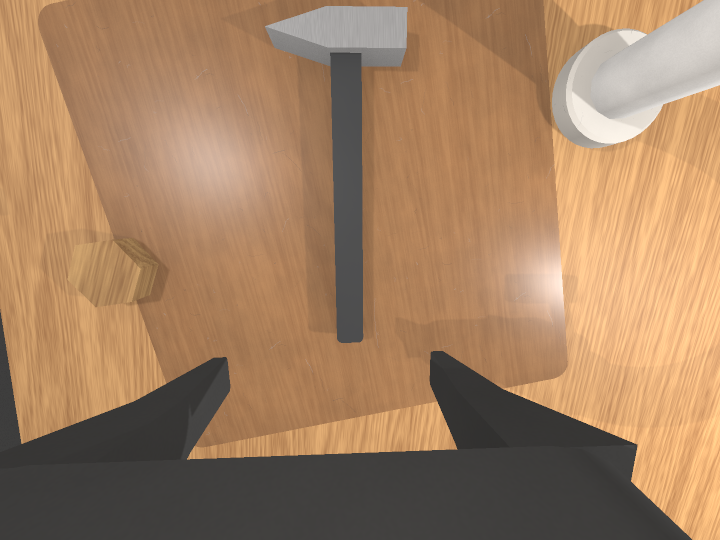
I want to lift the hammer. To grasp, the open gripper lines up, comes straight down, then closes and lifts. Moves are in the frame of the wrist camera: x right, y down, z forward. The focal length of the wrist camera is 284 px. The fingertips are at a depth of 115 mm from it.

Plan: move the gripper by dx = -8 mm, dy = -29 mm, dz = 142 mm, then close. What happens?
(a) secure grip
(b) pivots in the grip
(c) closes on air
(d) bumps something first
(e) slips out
c
